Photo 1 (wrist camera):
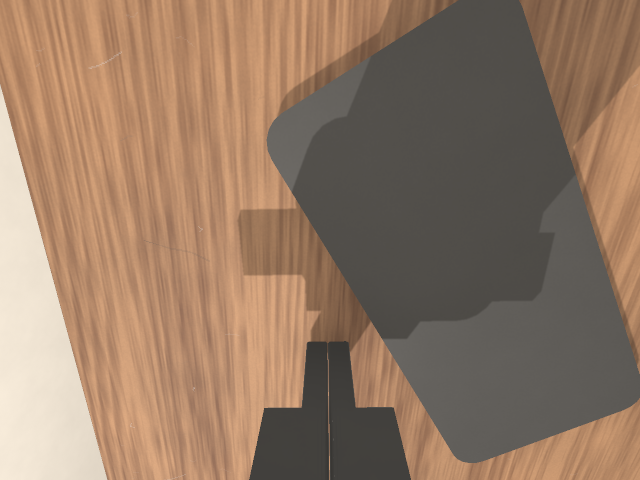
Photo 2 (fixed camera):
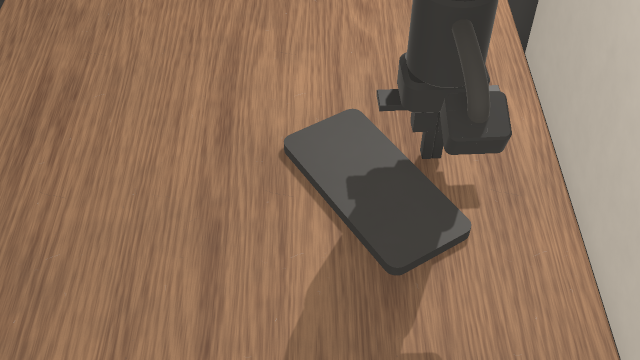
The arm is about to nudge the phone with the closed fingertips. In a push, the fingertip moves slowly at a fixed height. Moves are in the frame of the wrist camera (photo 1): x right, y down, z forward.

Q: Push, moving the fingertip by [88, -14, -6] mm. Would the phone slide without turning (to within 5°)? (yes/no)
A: no
